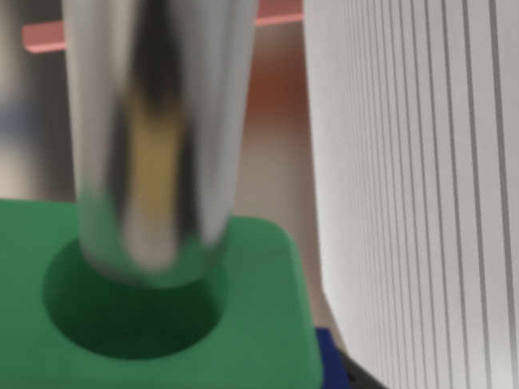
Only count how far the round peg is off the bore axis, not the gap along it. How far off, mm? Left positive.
-2.0 mm

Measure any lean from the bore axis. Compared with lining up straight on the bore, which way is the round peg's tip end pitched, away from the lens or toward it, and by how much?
Toward the lens, 4°

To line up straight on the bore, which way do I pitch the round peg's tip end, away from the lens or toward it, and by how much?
Away from the lens, 4°

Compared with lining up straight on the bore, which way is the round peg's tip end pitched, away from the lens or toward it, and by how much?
Toward the lens, 4°

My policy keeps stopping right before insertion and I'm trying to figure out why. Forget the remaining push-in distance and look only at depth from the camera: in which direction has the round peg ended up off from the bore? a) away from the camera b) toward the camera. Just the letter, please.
a

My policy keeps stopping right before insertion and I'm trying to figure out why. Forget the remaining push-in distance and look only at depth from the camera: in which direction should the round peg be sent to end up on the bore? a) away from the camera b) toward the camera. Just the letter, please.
b

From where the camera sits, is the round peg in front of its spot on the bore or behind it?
behind
